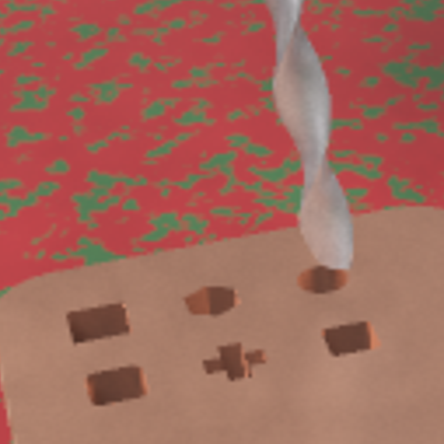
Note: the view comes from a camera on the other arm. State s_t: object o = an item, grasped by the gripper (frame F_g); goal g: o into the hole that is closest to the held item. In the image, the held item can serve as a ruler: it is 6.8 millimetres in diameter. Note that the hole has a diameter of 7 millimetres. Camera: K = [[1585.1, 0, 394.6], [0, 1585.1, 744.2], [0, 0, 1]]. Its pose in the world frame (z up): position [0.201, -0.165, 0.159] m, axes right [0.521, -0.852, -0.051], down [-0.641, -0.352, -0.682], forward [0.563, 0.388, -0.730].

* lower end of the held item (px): [332, 260]
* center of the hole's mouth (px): [322, 279]
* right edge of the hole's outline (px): [348, 277]
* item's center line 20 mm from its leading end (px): [304, 115]
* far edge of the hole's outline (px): [321, 265]
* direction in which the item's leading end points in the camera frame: [0.14, 0.66, 0.73]
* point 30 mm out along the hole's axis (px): [301, 57]
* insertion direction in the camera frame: [0.05, 0.68, 0.73]
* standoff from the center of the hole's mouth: 4.3 mm
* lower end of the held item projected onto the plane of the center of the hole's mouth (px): [335, 289]
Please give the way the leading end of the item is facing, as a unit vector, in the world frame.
[0.06, -0.07, -1.00]
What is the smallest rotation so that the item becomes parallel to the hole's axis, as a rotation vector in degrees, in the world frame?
[4, 4, 0]
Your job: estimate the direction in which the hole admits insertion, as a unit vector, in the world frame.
[0.00, 0.00, -1.00]
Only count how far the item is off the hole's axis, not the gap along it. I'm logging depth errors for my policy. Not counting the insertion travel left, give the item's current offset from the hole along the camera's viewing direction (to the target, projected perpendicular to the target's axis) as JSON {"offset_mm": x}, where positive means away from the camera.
{"offset_mm": -2.8}
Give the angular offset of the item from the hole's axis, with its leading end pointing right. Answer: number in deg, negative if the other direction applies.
5.4
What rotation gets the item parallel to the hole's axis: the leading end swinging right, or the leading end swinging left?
left
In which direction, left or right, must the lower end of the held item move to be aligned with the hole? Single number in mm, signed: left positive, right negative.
1.6
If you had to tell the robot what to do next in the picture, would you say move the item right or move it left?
I'd say move it left.
